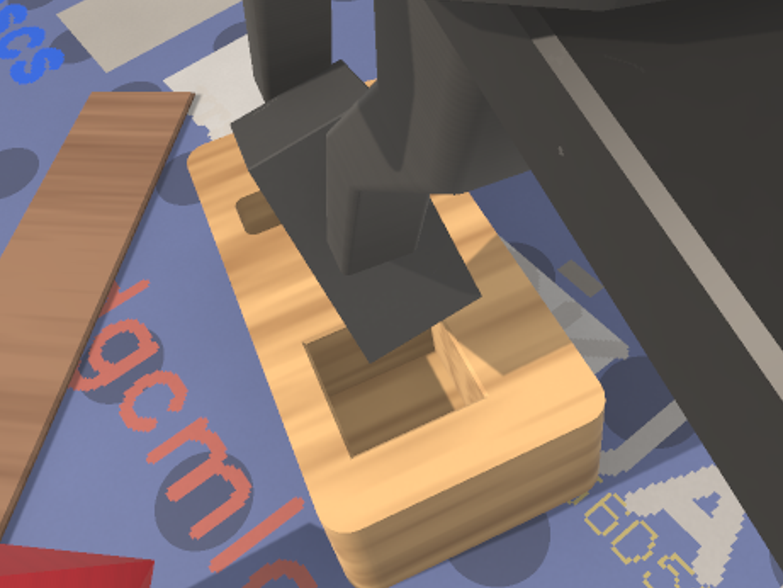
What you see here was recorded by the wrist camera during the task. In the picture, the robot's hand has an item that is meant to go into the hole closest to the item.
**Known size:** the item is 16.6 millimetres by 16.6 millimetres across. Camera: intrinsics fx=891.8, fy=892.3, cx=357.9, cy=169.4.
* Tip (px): x=407, y=299
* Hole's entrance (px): x=391, y=367
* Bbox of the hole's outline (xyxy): [305, 291, 484, 454]
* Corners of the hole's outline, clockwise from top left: x=305, y=342, x=424, y=291, x=484, y=395, x=353, y=454
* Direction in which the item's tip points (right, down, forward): [0.44, 0.78, 0.43]
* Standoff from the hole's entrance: 14.5 mm
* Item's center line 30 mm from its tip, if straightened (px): x=376, y=143
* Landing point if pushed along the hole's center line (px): x=418, y=356
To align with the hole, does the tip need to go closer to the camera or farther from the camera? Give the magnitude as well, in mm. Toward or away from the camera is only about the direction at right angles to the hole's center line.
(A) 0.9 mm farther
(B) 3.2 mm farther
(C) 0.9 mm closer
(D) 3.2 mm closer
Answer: C
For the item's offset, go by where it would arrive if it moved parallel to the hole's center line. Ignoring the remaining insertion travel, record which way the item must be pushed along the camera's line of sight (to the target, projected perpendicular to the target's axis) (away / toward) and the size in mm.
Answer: Toward, 0.9 mm
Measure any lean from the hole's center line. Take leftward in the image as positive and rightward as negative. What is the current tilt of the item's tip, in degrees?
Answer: -15°
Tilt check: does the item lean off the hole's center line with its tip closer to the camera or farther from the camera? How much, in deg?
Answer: Closer, 19°
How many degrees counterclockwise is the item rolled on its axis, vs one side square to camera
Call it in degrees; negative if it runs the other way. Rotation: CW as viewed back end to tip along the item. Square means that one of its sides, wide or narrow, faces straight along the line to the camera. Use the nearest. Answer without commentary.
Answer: 1
